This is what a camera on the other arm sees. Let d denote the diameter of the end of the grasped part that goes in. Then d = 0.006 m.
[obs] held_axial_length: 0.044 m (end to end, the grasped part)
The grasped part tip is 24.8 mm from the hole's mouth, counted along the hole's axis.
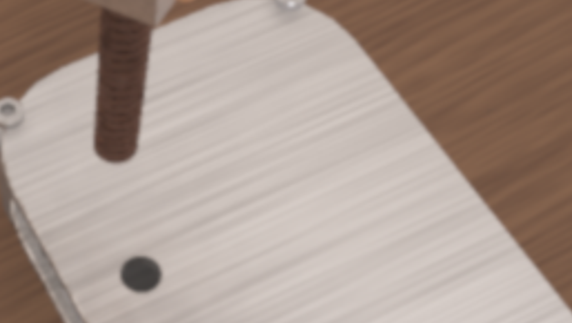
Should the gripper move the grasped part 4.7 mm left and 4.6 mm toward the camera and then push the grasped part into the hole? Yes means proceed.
No. That move goes the wrong way. Tilt the grasped part's tail end 2 degrees left and 4 degrees toward the camera, pivoting on its tip. Shift the grasped part 4.7 mm right and 4.6 mm toward the camera. Then push it straight in.
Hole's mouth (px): [141, 274]
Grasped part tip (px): [115, 147]
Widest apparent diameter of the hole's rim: 42 px
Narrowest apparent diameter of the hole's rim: 37 px
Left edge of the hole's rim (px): [119, 273]
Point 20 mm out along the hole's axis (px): [148, 200]
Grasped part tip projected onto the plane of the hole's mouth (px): [112, 247]
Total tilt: 5 degrees
